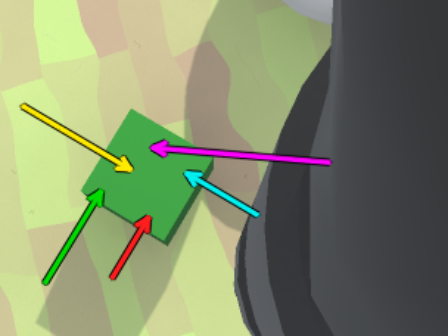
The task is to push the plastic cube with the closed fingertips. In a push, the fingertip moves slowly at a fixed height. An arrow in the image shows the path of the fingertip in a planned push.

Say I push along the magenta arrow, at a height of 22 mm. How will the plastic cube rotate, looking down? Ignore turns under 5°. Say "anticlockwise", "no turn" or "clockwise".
anticlockwise
